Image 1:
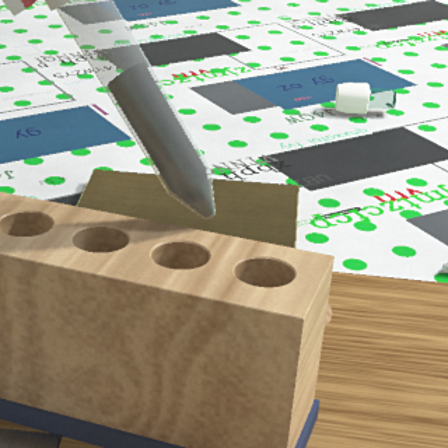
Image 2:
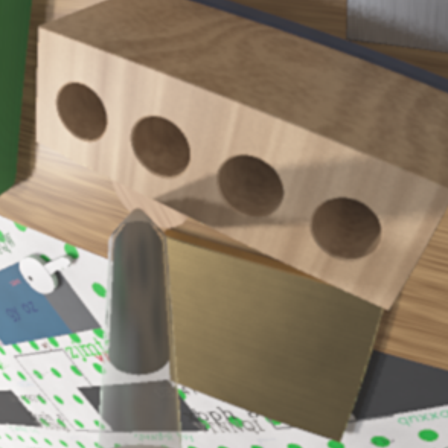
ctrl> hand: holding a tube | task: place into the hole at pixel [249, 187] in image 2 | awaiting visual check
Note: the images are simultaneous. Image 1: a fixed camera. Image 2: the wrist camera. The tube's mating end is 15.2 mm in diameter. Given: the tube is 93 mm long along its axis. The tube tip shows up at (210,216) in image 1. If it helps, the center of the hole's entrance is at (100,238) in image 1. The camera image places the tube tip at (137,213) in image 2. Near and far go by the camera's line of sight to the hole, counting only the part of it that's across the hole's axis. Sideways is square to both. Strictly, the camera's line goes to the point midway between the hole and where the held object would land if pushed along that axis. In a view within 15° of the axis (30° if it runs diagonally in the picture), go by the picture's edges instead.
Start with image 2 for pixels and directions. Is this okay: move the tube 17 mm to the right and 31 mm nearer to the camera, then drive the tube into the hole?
Not yet. Tilt the tube's back end 27° to the left and 19° further from the camera, pivoting on its leading end. Then make that move, and slide it straight in.
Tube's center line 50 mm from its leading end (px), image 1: (128,78)
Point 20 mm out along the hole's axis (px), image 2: (214,231)
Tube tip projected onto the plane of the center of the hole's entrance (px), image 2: (143,208)
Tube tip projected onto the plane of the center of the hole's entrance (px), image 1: (209,224)
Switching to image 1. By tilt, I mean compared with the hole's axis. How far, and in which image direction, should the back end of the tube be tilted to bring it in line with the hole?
32° to the right
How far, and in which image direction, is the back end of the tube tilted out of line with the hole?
32° to the left
